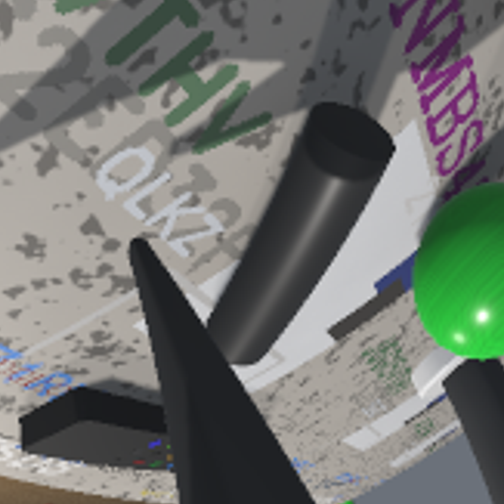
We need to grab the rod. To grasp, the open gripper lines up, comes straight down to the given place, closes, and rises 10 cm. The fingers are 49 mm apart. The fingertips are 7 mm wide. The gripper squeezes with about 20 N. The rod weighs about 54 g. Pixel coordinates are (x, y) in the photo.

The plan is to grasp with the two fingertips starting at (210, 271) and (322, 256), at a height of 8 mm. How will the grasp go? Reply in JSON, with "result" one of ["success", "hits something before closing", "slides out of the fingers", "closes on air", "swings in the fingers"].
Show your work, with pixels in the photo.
Way in: clear.
The fingers overlap it by 20 mm from their tips.
Width at the pads: 27 mm
Once gripped, the pads press on it head-on.
Weight: about 54 g
Center of mass: (291, 251), 13 mm horizontally from the middle of where it's gripped
The pads can hold that.
Answer: {"result": "success"}
